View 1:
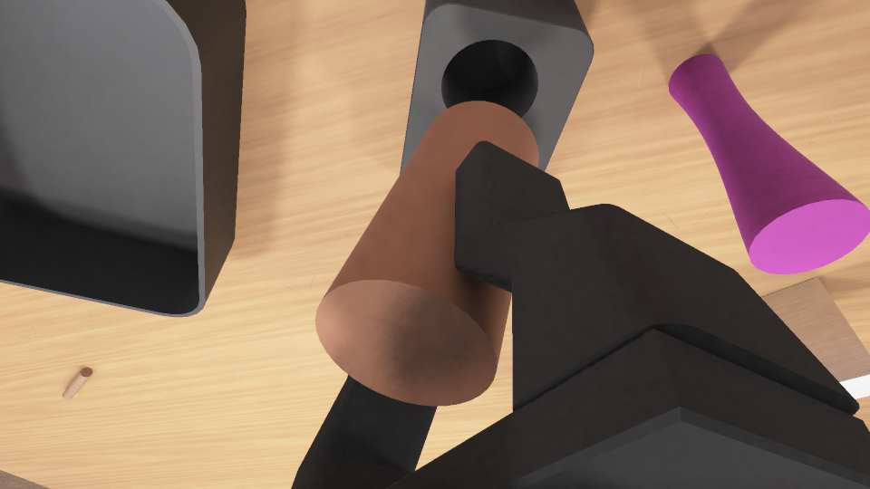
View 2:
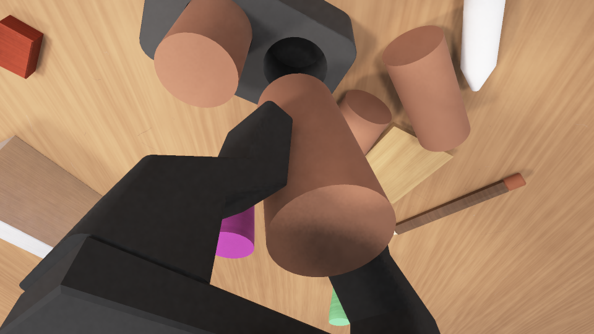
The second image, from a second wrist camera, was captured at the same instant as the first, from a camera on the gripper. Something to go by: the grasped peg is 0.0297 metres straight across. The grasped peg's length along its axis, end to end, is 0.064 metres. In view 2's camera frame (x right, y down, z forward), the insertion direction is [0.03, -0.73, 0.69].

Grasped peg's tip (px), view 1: (480, 156)
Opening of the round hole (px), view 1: (489, 88)
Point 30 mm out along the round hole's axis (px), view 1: (493, 143)
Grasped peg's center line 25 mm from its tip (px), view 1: (458, 211)
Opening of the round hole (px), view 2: (295, 68)
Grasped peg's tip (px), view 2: (296, 111)
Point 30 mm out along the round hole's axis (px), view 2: (291, 106)
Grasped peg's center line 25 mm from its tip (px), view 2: (306, 146)
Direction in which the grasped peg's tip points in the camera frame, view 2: [-0.14, -0.59, 0.80]
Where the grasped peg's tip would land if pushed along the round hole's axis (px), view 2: (299, 62)
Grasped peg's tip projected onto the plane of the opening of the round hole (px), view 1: (477, 84)
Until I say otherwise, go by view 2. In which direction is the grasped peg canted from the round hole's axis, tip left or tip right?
Left
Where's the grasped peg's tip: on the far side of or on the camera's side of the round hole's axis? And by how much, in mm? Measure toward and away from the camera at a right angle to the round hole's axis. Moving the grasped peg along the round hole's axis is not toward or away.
3.5 mm to the camera's side
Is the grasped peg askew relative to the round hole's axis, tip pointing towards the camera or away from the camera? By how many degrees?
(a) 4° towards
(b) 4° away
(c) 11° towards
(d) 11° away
d
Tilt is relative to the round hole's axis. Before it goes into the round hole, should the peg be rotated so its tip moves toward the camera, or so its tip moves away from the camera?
It should be rotated so its tip moves toward the camera.
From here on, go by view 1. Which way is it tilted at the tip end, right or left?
right
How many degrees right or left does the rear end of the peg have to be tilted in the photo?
12° right.
